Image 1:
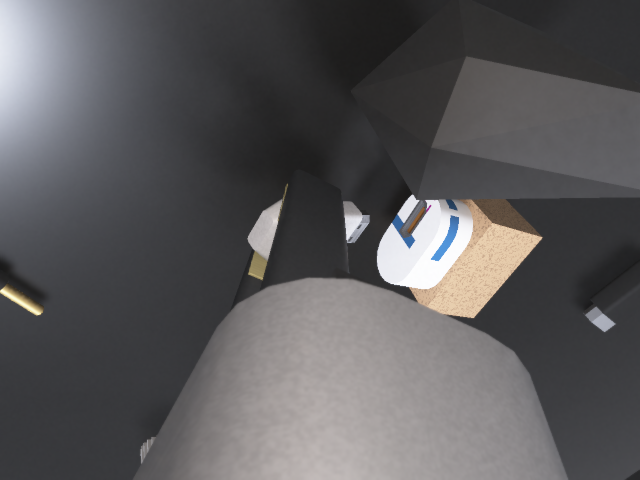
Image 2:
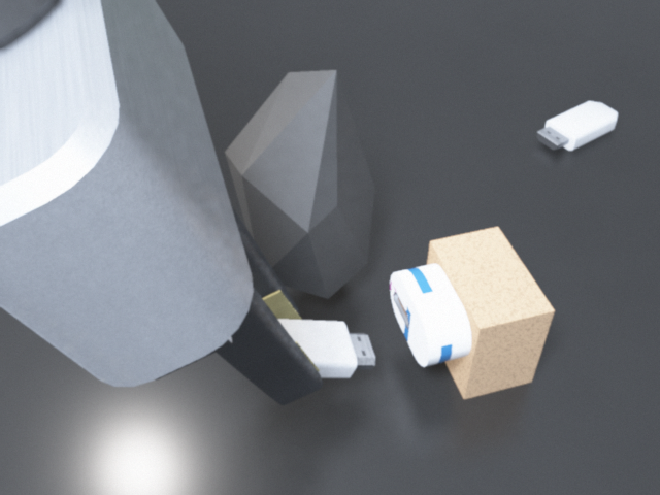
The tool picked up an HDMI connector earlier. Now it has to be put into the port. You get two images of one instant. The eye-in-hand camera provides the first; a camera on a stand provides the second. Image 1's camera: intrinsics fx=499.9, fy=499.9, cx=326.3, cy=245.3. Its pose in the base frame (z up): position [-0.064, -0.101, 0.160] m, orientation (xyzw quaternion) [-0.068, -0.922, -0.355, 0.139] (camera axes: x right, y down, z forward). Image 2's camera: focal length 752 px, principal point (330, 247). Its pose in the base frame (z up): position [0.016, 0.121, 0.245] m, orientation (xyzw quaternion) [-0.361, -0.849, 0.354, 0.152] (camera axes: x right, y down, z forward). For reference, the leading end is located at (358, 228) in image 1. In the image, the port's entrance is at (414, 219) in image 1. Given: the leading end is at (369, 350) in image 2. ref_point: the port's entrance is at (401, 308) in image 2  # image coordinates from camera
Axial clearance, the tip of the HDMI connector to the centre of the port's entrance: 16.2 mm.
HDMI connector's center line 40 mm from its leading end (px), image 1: (276, 230)
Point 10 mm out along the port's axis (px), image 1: (392, 214)
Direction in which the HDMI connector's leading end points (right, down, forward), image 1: [0.67, -0.04, 0.74]
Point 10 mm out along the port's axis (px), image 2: (375, 314)
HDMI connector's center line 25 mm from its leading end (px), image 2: (305, 348)
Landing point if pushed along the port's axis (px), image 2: (411, 339)
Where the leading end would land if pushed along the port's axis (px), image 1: (393, 236)
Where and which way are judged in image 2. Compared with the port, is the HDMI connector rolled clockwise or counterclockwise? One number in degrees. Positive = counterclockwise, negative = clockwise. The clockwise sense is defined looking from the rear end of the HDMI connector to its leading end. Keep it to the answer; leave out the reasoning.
-3
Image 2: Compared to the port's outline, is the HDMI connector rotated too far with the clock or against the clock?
with
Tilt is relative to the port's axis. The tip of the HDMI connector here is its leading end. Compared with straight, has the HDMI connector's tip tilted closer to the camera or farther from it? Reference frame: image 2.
Farther from the camera.
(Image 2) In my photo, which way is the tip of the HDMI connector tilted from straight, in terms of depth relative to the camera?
Away from the camera
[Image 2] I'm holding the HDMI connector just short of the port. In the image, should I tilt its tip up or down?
Up
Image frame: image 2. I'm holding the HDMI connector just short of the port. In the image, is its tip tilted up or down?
Down
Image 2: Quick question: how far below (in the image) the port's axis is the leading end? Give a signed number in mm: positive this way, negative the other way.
12
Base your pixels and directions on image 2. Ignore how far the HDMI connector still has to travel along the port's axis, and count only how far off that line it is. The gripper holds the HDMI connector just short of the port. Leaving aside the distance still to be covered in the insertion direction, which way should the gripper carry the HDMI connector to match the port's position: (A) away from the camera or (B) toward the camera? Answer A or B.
A
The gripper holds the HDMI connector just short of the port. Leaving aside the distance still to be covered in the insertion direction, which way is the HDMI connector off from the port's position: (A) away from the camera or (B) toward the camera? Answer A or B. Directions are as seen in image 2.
B
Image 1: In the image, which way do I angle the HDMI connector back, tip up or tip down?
Tip down
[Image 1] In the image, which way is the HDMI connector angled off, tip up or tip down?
Tip up
